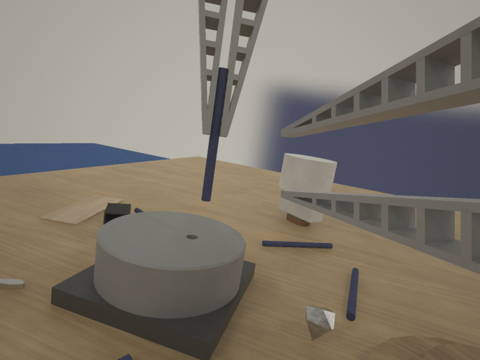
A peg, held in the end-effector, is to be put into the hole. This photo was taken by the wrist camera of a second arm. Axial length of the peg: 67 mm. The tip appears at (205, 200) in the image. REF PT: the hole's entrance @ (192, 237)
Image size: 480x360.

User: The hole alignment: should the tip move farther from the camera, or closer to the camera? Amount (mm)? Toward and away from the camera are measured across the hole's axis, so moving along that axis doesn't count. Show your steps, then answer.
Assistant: Tip at (205, 200), hole at (192, 237)
Gap along the axis ≈ 22.9 mm
Pushed straight in, it lands at (200, 240)
Its miss has a component of 3.0 px closer to the camera
Scale that way ≈ 0.71 px/mm
Offset = 3.0 / 0.71 = 4.2 mm
=> 4.2 mm farther
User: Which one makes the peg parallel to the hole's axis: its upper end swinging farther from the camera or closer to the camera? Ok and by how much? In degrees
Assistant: 1 degree closer
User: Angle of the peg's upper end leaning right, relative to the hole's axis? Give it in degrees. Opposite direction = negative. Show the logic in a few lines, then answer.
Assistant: Tip at (205, 200)
50 mm back along its center line: (218, 104)
If it were straight, that would be at (218, 104)
The difference has a component of 0.1 px left
At about 2.01 px/mm, that's 0.1 / 2.01 = 0.0 mm
Its upper end leans asin(0.0 / 50) = 0° that way
=> 0
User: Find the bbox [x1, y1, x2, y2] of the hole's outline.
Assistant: [186, 234, 197, 239]
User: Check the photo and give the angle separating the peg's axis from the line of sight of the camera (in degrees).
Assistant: 76
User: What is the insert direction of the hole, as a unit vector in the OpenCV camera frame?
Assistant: [-0.15, 0.97, 0.18]
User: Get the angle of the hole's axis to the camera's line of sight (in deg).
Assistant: 68
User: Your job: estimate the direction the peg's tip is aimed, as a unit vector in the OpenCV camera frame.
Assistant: [-0.15, 0.98, 0.16]
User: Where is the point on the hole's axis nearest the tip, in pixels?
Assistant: (197, 197)
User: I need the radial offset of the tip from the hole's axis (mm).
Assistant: 6.4
